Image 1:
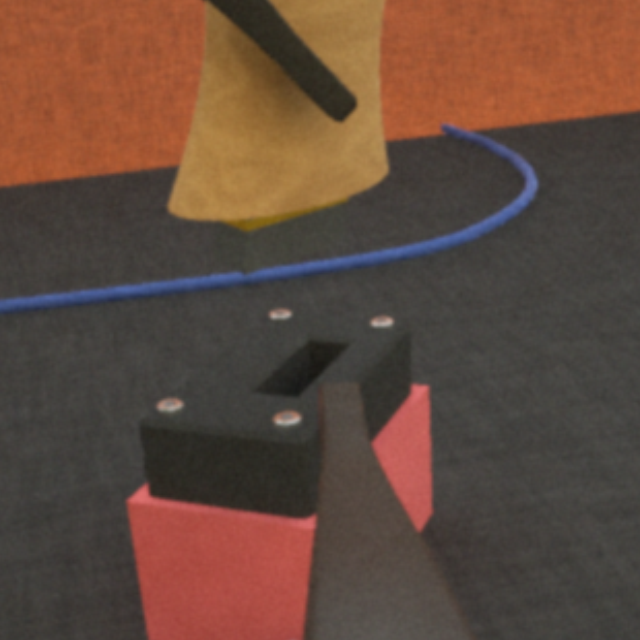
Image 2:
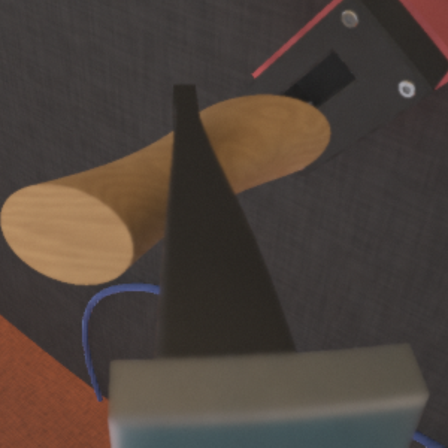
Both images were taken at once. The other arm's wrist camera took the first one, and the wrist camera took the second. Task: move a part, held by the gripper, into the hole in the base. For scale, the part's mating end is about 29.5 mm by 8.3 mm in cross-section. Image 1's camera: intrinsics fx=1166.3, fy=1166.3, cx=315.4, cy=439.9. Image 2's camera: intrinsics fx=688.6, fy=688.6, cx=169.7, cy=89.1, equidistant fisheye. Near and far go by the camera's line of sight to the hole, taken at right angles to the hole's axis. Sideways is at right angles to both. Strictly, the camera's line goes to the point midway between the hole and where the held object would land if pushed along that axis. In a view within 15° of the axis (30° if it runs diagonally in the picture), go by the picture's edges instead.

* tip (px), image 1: (280,252)
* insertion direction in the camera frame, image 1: [0.07, 0.90, 0.43]
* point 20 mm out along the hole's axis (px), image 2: (278,121)
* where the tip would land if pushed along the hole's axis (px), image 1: (290,375)
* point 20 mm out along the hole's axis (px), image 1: (295,274)
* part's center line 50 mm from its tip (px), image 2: (141,193)
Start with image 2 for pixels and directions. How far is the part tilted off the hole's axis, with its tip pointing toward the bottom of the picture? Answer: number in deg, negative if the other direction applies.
10
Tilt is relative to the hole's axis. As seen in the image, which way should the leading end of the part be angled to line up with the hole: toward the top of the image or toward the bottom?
top
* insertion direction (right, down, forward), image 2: [0.64, -0.45, 0.63]
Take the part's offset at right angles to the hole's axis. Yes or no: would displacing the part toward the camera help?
No
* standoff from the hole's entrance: 26.5 mm
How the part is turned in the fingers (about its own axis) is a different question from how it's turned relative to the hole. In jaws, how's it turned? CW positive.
-29°
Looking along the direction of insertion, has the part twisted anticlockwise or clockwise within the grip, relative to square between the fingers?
anticlockwise
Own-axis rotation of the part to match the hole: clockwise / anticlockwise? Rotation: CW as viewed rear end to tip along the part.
anticlockwise
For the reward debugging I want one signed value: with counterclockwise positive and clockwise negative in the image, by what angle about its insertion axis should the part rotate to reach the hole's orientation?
19°
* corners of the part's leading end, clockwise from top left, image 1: (216,262), (311,232), (340,243), (245,275)
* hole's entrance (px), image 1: (302,363)
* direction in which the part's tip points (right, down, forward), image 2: [0.73, -0.29, 0.62]
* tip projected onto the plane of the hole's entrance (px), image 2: (324,81)
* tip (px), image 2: (278,123)
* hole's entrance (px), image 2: (312,91)
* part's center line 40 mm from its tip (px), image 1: (296,47)
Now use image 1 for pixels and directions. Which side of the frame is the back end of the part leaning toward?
Right
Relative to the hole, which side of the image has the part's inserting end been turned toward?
Left
